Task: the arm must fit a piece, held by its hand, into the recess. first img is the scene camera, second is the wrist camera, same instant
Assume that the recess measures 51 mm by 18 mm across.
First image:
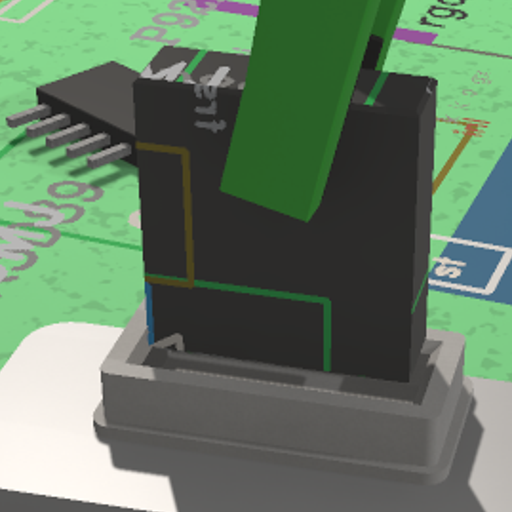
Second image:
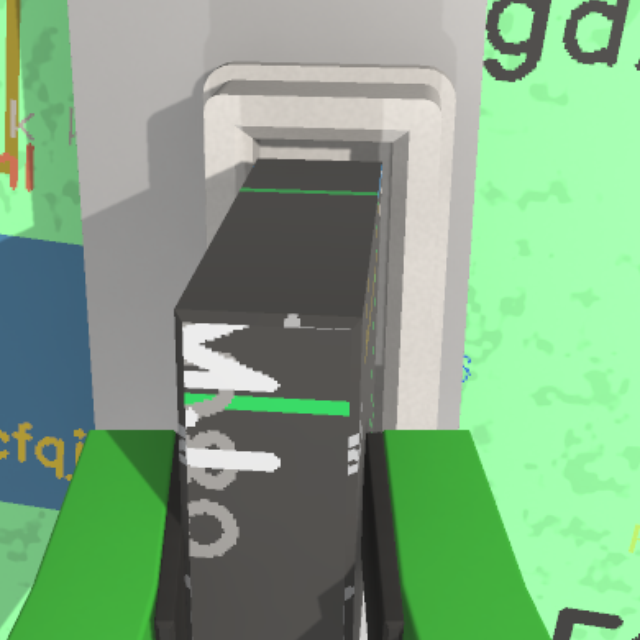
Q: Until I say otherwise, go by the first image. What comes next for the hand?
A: It's lined up and straight, so slide it straight in.
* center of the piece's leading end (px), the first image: (288, 345)
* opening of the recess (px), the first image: (286, 352)
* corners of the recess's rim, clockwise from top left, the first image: (169, 309), (431, 345), (412, 397), (138, 359)
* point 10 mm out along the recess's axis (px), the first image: (286, 305)
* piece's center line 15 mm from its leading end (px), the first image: (288, 275)
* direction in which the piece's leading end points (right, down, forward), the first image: [-0.05, 0.82, 0.56]
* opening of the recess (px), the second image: (318, 330)
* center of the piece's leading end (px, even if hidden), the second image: (317, 337)
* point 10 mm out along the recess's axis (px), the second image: (311, 361)
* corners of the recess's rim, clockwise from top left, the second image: (250, 141), (392, 145), (379, 500), (253, 492)
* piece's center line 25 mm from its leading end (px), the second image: (298, 423)
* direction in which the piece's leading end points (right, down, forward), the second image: [0.12, -0.36, 0.93]
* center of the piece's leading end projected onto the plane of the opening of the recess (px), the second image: (318, 332)
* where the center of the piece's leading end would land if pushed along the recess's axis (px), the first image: (288, 352)
